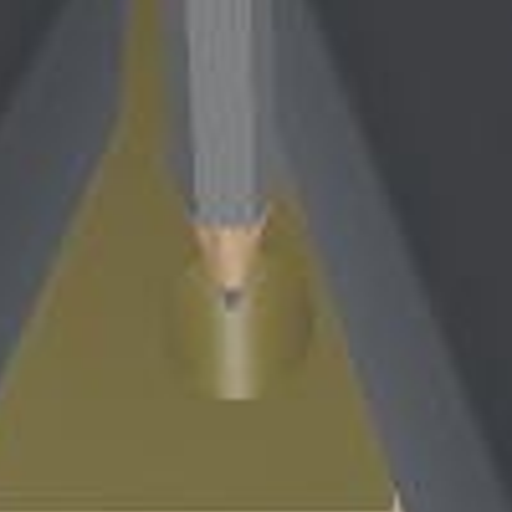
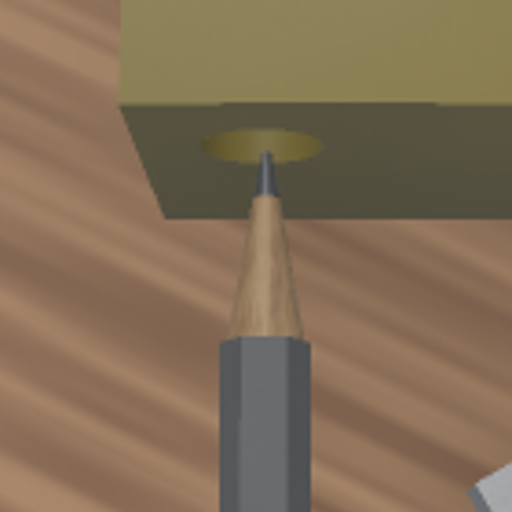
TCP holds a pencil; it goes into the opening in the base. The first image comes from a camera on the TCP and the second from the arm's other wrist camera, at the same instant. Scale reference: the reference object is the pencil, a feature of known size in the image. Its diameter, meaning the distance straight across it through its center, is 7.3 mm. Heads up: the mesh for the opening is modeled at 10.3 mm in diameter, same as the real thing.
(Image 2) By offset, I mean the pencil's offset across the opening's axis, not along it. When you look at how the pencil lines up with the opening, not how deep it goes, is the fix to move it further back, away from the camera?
No
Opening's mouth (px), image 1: (237, 322)
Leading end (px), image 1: (232, 304)
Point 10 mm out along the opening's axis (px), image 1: (235, 245)
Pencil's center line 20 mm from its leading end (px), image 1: (226, 143)
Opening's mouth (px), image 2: (261, 146)
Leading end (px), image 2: (266, 152)
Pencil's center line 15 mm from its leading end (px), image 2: (265, 332)
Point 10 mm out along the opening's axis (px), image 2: (260, 267)
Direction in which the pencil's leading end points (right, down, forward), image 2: [0.00, -0.99, 0.10]
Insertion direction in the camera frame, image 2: [0.00, -0.99, 0.10]
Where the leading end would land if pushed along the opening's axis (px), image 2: (266, 150)
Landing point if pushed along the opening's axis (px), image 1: (232, 305)
